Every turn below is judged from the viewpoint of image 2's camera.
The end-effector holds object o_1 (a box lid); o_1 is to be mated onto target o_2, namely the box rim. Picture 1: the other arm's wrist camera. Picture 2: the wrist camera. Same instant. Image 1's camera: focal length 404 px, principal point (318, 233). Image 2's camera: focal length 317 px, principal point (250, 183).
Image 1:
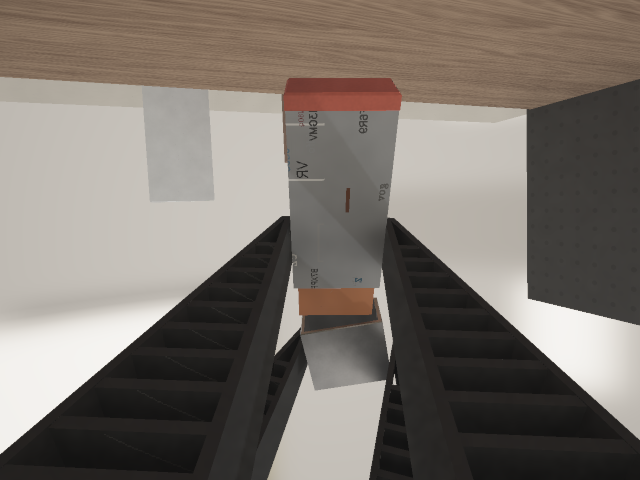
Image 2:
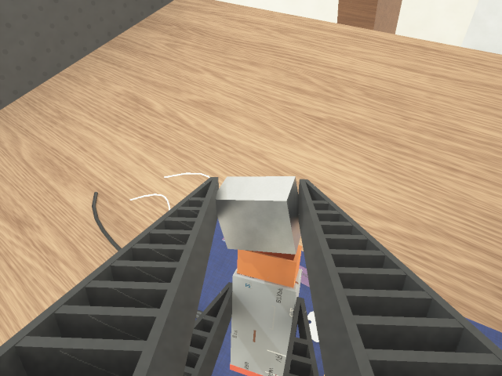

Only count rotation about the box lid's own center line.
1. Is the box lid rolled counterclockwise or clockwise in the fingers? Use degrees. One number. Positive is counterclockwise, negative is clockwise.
-16

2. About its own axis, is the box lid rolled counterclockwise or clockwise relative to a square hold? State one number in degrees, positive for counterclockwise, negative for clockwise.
-16
